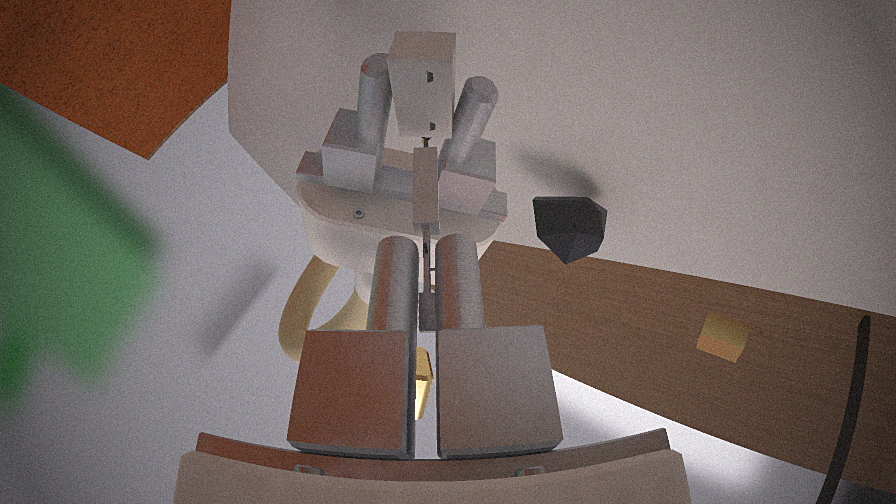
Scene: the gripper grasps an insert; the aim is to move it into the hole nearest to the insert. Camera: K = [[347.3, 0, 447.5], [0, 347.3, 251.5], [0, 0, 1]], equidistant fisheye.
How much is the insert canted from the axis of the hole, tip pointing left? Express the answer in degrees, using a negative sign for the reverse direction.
7

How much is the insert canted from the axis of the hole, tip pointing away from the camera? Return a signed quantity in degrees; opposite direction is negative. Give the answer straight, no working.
-2

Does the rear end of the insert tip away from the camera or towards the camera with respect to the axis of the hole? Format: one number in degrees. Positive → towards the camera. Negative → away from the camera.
-2

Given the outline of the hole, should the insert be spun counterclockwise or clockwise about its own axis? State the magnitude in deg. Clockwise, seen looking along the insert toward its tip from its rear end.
Unclear from this view: somewhere between 15° clockwise and 14° counterclockwise. A closer look or another angle would help.

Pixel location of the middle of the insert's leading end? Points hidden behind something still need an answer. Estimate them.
x=426, y=143

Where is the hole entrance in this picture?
x=432, y=126

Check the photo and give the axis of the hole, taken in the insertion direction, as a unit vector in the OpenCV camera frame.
[0.08, -0.93, 0.36]

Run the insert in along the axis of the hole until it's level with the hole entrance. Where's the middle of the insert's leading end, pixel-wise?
x=428, y=126
